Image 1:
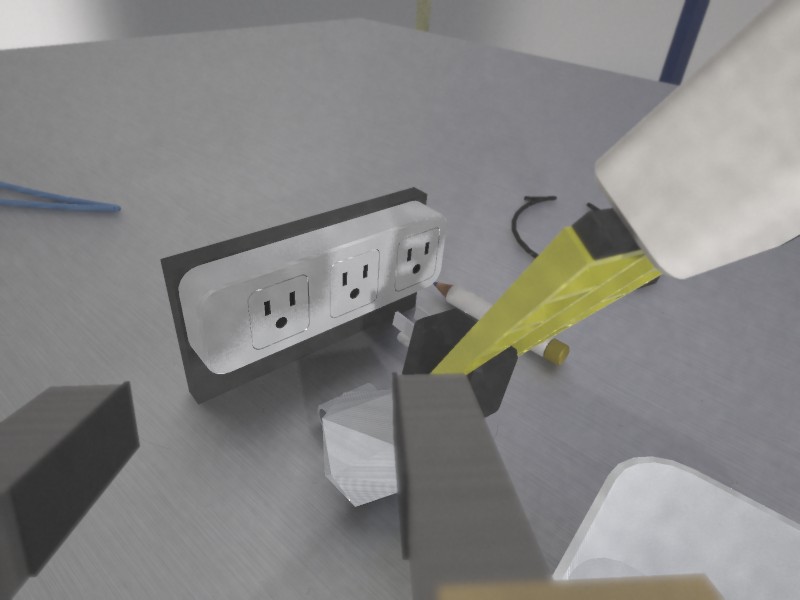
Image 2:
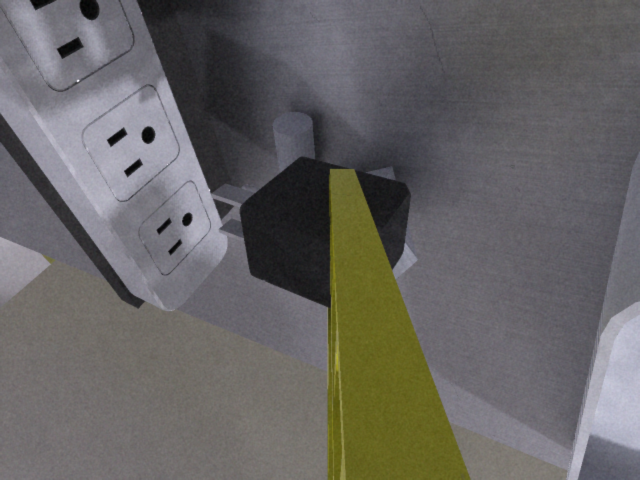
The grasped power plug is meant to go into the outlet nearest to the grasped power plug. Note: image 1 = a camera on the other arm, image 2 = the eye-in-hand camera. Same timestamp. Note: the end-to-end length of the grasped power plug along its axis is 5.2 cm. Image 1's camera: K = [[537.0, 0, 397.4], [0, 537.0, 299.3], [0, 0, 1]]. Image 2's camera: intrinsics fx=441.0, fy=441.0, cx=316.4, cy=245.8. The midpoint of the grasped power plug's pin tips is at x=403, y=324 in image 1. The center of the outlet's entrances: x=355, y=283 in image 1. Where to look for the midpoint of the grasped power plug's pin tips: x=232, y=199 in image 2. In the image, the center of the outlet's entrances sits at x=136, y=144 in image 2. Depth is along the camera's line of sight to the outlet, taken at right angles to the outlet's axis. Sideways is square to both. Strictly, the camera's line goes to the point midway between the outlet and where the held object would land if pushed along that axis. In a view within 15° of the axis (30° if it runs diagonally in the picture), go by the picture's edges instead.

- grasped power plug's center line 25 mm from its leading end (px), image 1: x=442, y=354
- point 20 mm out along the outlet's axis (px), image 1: x=379, y=303
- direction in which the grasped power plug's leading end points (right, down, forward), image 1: [-0.65, -0.48, 0.60]
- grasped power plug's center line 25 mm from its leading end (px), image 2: x=300, y=222
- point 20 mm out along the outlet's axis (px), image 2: x=179, y=157
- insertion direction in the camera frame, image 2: [-0.86, -0.31, 0.40]
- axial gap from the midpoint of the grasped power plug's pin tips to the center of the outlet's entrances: 44 mm
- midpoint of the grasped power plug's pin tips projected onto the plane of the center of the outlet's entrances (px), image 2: x=133, y=166
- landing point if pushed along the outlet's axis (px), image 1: x=345, y=279
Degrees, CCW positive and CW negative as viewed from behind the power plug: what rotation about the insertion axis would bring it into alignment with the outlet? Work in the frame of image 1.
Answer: 10°
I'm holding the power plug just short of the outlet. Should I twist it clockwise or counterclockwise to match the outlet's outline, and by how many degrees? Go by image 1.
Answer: Counterclockwise, 10 degrees.
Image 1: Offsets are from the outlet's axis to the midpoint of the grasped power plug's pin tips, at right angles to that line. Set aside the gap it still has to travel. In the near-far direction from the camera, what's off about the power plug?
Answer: It's too near the camera.
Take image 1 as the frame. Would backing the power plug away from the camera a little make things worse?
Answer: No
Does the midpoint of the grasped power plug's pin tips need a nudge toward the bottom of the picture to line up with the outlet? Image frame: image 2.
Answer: no
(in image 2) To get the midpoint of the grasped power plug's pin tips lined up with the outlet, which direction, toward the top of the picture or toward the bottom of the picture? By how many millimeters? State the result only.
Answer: 8 mm up
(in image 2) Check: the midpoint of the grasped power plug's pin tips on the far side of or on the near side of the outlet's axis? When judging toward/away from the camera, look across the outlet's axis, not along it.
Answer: far side
